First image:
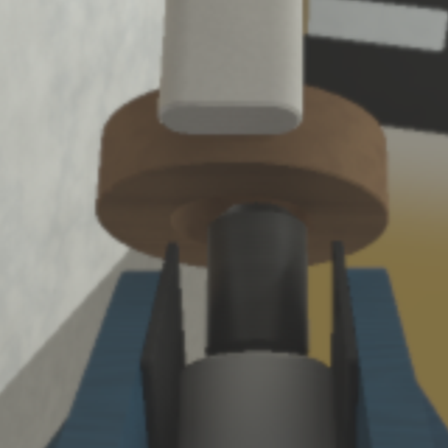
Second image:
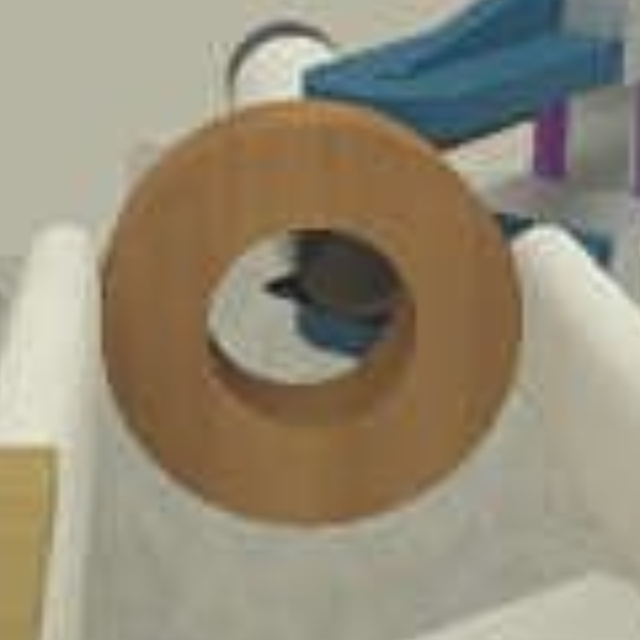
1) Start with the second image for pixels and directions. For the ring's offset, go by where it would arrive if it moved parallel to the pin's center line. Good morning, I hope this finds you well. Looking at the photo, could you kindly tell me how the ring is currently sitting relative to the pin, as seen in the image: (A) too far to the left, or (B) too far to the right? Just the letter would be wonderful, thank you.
A
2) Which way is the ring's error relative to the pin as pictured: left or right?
Left
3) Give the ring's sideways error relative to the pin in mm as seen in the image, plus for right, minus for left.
-6.5 mm
